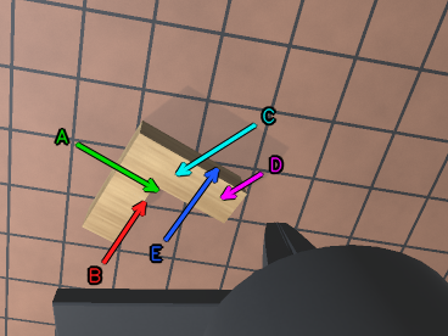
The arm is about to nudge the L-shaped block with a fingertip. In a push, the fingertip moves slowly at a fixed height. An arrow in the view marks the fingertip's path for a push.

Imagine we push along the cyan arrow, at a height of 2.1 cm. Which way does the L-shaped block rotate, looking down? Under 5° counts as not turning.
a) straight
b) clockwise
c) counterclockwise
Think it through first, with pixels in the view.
The push goes from (254, 125) to (178, 173).
In the view, it goes mostly left.
The center of mass is at (157, 182).
The push's line passes through the center of mass.
Pushing left, through the center of mass, slides it with almost no turn.
Answer: a
